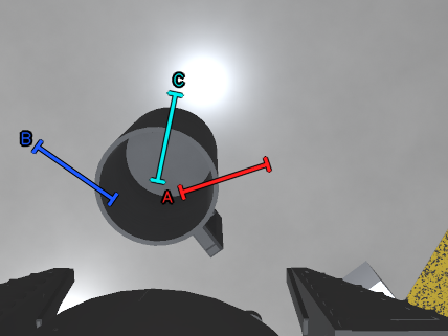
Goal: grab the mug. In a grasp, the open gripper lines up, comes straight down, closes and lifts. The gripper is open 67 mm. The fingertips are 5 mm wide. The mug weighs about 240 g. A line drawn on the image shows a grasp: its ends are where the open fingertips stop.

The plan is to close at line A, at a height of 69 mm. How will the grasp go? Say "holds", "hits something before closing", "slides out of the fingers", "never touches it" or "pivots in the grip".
holds
